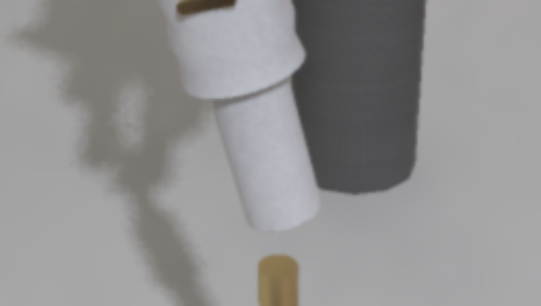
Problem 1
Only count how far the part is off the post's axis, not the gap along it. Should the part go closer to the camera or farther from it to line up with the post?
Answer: Closer
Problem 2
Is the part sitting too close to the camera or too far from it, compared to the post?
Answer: Too far
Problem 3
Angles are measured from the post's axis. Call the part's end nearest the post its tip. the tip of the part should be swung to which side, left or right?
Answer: left
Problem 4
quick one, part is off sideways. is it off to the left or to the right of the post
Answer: to the right
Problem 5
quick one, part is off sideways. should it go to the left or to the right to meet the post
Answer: to the left
